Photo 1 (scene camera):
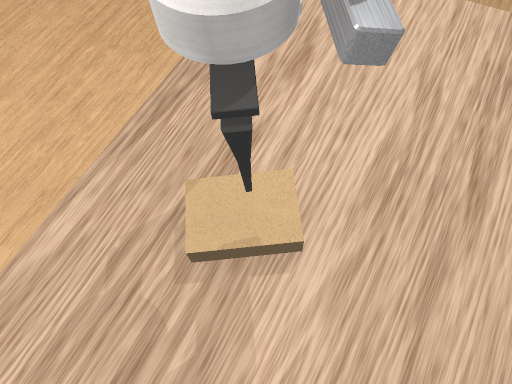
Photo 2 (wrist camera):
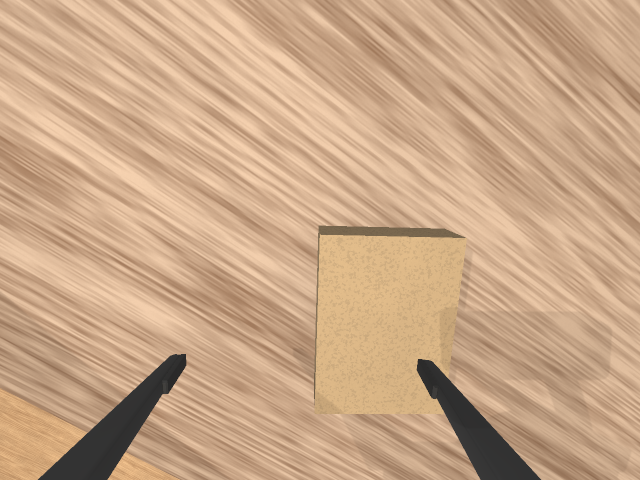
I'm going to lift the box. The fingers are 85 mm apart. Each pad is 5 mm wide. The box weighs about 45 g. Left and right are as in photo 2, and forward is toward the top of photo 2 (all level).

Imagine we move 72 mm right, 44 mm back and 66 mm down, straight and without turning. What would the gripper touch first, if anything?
The box

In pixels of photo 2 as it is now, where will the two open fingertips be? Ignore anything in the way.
[354, 358] and [490, 361]

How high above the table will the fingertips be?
1 mm

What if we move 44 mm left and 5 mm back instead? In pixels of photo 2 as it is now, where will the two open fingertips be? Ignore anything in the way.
[64, 372] and [298, 377]

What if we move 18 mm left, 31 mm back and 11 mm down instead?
[159, 411] and [361, 414]

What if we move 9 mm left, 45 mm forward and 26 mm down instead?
[179, 225] and [382, 233]

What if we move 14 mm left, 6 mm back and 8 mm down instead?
[159, 360] and [374, 364]

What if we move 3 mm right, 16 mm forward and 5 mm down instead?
[195, 312] and [422, 318]

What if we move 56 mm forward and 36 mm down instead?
[206, 197] and [398, 205]

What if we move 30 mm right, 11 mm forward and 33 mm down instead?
[277, 294] and [457, 299]

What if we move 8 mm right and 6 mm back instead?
[209, 373] and [436, 378]
